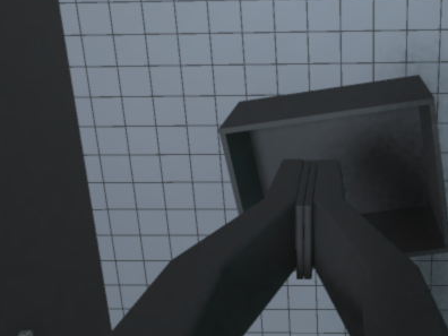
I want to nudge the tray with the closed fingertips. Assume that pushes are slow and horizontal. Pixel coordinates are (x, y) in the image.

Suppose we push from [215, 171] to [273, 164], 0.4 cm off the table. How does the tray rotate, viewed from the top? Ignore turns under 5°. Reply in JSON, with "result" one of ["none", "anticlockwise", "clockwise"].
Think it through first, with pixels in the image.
In the image, it goes mostly right.
The center of mass is at [339, 167]. Projected to the push's height, it's at [339, 157].
The push's line passes through the center of mass.
Pushing right, through the center of mass, slides it with almost no turn.
Answer: {"result": "none"}
